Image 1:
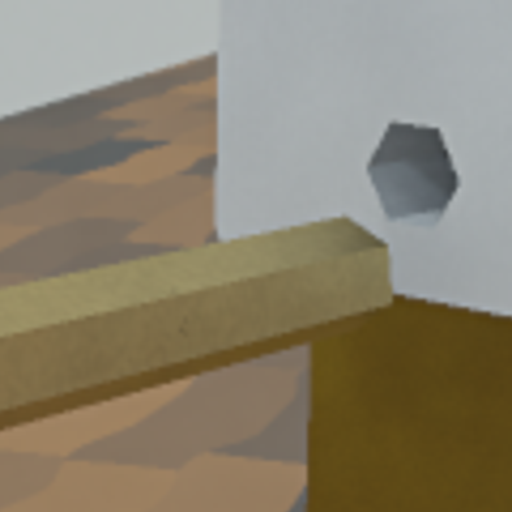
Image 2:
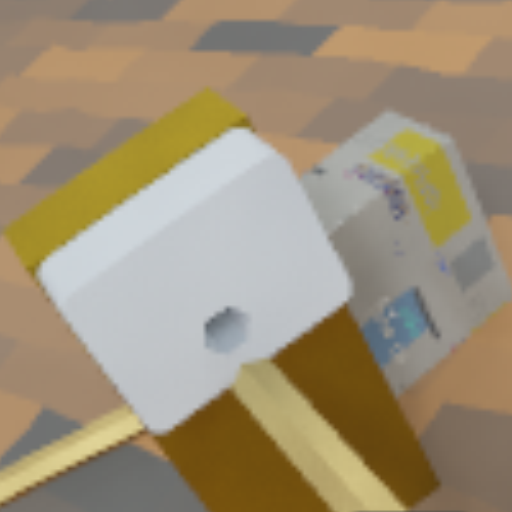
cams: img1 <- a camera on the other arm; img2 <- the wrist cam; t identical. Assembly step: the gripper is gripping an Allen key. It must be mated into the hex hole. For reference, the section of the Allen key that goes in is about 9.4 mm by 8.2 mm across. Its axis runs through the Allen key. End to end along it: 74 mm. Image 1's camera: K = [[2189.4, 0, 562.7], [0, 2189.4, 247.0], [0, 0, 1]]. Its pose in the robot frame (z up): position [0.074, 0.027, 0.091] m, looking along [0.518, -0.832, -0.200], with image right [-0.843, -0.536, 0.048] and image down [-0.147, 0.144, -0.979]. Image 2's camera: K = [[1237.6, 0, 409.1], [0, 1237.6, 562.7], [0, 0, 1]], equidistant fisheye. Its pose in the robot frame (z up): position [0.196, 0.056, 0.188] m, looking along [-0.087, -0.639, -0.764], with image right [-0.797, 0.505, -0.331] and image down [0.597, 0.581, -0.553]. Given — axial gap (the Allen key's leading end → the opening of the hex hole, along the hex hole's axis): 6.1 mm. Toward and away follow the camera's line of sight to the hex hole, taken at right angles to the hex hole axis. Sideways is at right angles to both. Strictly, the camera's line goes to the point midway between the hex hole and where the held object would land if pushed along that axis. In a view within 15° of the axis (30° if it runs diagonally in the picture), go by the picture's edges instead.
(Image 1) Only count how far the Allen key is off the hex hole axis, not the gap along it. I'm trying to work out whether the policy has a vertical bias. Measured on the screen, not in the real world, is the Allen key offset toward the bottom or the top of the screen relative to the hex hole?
Bottom
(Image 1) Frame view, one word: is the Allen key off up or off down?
down
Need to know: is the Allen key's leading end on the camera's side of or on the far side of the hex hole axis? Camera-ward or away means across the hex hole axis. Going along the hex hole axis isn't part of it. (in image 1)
far side
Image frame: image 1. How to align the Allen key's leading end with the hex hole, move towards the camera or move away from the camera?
towards
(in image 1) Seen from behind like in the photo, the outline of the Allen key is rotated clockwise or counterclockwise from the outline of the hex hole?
clockwise
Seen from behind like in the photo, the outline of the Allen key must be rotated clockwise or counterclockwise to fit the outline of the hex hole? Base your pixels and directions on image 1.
counterclockwise
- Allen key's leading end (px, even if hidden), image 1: (354, 271)
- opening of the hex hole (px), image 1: (412, 175)
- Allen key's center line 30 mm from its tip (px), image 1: (89, 337)
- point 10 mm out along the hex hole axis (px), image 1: (337, 189)
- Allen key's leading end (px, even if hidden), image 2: (254, 378)
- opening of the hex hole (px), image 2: (227, 331)
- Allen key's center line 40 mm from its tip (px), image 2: (364, 505)
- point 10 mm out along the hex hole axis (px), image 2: (250, 357)
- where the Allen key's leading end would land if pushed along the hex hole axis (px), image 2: (240, 362)
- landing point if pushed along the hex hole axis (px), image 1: (399, 260)
